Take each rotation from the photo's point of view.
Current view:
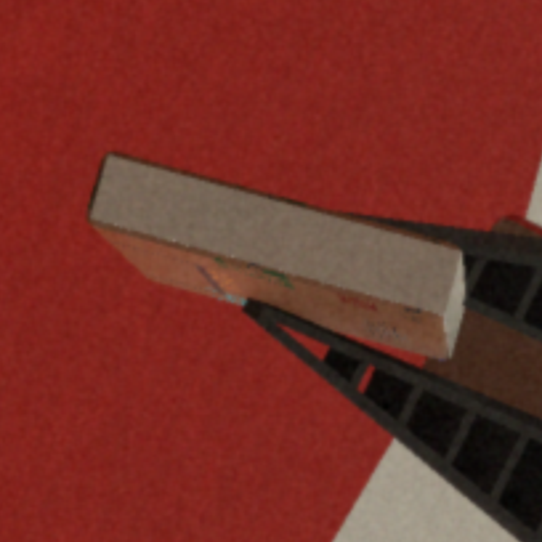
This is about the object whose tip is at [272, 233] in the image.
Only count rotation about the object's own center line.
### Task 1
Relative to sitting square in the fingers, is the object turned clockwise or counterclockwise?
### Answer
counterclockwise
